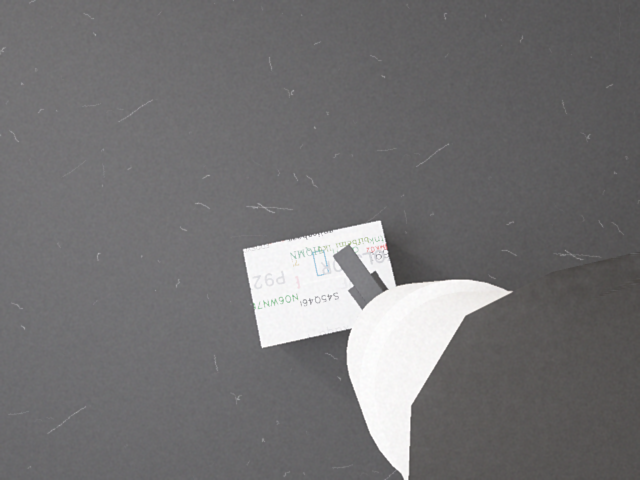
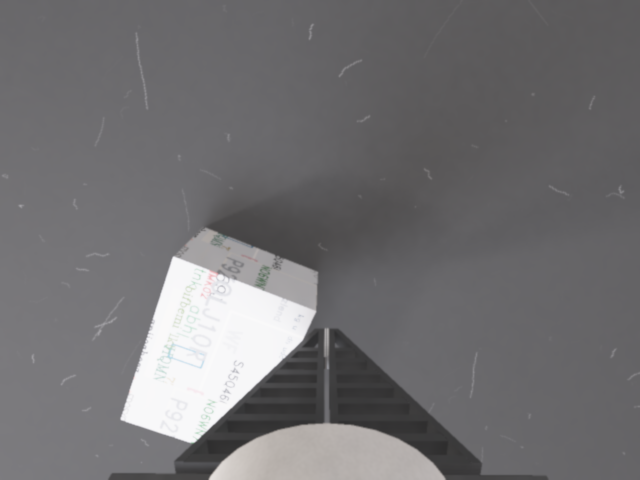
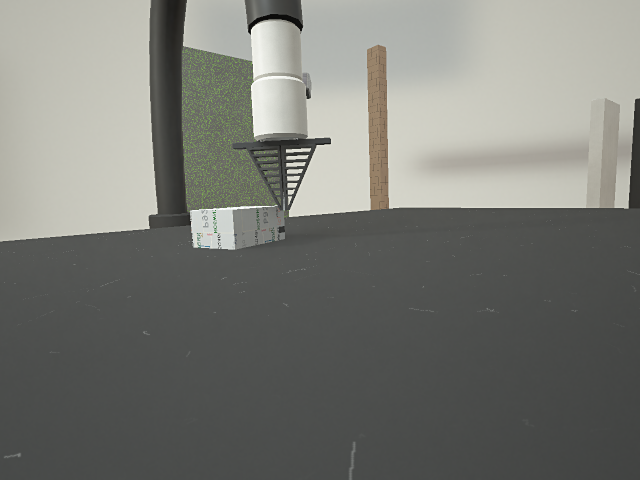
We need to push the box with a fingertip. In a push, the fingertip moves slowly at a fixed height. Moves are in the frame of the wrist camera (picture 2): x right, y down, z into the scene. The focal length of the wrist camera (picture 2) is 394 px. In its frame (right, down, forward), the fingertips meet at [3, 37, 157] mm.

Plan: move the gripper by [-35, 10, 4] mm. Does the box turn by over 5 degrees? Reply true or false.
true

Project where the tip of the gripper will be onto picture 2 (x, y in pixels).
[241, 356]

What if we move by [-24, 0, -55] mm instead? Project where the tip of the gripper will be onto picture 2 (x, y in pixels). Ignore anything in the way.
[237, 385]

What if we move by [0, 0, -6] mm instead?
[326, 337]

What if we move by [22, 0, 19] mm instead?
[376, 323]

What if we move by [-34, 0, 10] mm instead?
[244, 328]

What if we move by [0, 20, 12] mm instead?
[326, 374]

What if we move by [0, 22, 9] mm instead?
[326, 380]
